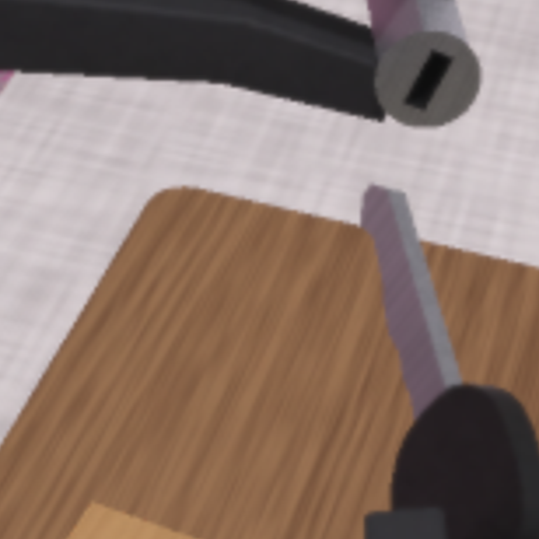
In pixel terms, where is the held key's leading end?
(375, 190)
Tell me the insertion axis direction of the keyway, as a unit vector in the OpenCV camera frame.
[-0.08, -0.66, 0.74]
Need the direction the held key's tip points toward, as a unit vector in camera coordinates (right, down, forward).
[-0.22, -0.85, 0.48]
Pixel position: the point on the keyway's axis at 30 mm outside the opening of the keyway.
(459, 212)
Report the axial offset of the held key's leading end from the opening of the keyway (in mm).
16 mm
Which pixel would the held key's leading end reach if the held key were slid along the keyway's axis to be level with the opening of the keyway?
(364, 123)
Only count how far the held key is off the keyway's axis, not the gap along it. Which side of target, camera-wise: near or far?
Far.
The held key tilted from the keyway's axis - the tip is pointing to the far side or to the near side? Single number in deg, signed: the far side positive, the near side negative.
-20
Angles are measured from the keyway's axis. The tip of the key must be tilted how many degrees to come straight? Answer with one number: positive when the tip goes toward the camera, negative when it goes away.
-20°
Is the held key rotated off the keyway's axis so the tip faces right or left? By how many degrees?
Left, 5 degrees
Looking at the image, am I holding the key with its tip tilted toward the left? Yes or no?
Yes
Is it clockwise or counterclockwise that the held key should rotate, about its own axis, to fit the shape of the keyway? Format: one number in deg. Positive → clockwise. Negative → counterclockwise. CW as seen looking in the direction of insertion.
0
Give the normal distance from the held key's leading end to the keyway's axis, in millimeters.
10 mm
